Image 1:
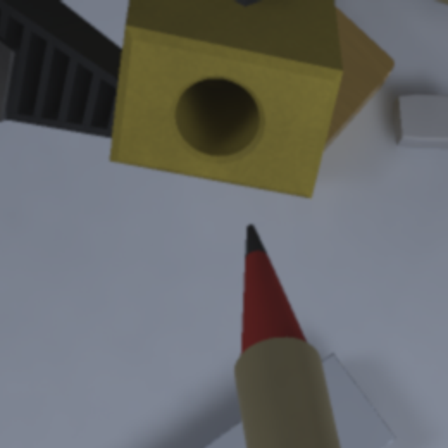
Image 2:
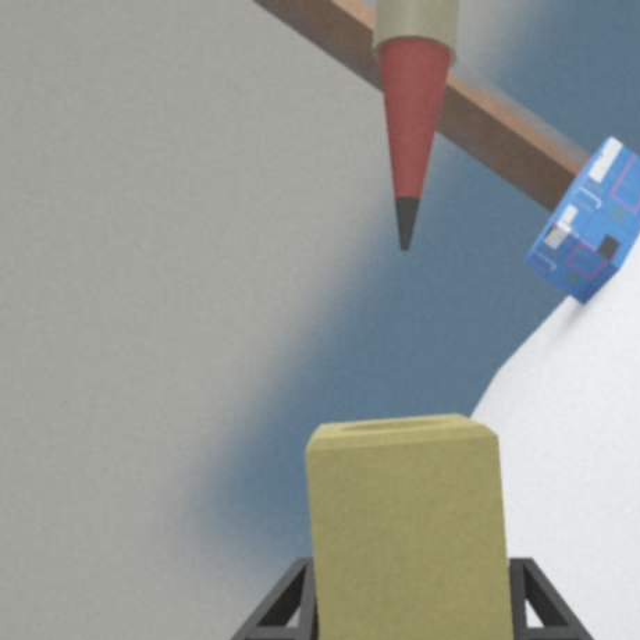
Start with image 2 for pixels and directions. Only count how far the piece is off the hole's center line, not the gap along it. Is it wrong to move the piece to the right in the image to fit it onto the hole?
Yes
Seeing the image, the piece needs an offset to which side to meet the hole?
The left
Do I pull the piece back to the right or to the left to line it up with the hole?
left
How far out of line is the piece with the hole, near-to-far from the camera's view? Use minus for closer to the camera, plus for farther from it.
+6.5 mm
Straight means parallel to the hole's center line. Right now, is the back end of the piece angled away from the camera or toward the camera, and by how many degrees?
Away from the camera, 9 degrees
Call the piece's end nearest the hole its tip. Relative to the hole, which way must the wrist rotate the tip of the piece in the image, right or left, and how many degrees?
Right, 7 degrees
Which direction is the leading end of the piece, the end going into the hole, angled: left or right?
left
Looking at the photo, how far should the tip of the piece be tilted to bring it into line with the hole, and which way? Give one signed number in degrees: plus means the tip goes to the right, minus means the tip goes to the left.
7°
